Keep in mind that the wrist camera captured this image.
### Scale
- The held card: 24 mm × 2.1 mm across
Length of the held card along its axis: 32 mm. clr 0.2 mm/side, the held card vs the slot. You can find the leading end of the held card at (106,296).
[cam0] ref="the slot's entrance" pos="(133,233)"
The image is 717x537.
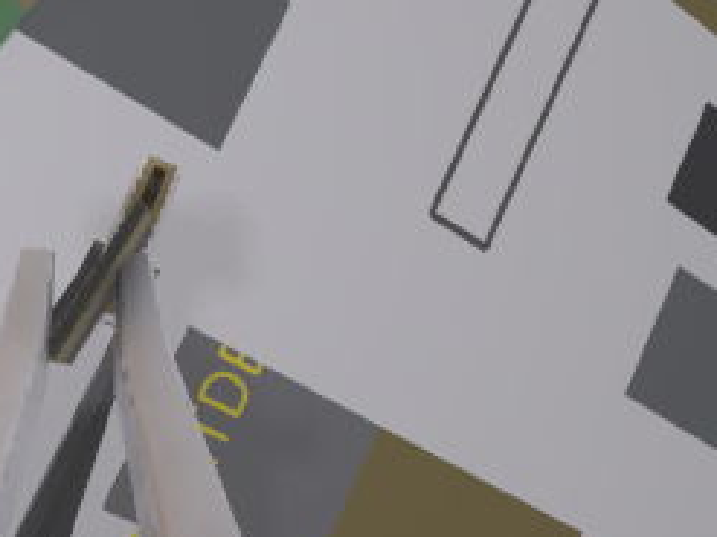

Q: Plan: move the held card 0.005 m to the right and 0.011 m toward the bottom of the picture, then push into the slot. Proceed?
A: No. That move goes the wrong way. Swing the held card's back end 4° to the right, pivoting on its leading end. Turn it 9° anticlockwise, as seen from its back end. Move the held card 0.005 m to the right and 0.011 m toward the top of the picture. Then push it straight in.

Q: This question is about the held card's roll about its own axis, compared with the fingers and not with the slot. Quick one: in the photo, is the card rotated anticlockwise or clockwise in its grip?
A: It's rotated clockwise in its grip.

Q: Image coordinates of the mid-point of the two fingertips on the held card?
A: (85,277)

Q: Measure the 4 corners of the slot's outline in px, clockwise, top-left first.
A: (154,165), (167,171), (112,302), (99,297)

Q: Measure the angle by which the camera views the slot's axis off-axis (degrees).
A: 6°

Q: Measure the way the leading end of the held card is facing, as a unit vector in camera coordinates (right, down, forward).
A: [0.04, 0.16, 0.99]

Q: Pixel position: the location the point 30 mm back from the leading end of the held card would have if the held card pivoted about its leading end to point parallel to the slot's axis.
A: (110,286)

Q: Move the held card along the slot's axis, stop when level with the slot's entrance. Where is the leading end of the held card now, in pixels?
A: (105,299)
